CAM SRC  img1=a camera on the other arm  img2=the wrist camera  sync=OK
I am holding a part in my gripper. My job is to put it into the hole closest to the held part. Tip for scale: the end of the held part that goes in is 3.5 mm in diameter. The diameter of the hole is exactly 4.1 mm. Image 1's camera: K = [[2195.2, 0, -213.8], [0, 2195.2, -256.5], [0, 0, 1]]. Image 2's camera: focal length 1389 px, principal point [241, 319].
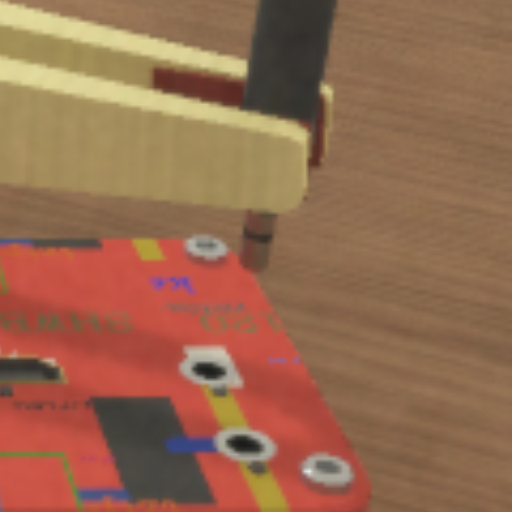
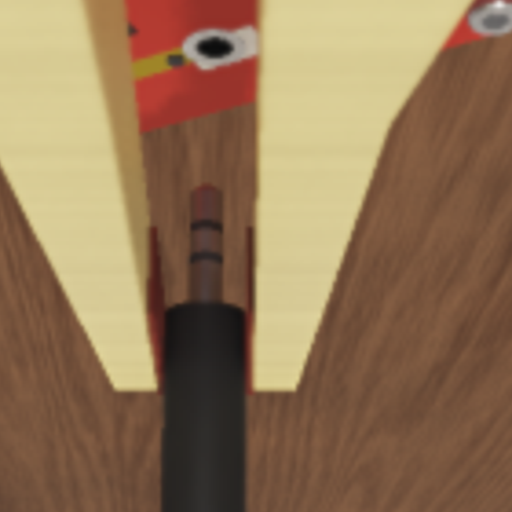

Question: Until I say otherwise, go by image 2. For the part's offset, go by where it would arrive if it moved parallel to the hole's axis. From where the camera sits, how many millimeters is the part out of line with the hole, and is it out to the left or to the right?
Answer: 1 mm, to the left
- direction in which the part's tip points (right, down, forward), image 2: [0.00, -0.95, 0.32]
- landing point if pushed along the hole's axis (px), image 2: [207, 67]
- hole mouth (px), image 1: [208, 371]
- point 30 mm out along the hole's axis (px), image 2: [212, 305]
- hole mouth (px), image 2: [214, 47]
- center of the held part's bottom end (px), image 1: [252, 267]
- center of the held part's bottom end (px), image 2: [206, 189]
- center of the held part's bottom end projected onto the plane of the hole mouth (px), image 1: [240, 382]
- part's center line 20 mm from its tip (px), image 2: [204, 370]

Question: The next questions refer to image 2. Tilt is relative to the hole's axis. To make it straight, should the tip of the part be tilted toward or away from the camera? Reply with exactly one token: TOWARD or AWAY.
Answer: AWAY

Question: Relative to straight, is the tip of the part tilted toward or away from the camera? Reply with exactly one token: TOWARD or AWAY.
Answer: TOWARD
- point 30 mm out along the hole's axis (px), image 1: [232, 139]

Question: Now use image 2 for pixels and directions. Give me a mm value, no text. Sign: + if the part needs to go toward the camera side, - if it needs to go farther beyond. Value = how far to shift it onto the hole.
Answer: 4

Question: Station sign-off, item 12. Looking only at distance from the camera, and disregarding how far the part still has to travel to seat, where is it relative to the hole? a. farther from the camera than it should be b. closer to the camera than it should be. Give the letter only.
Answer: a
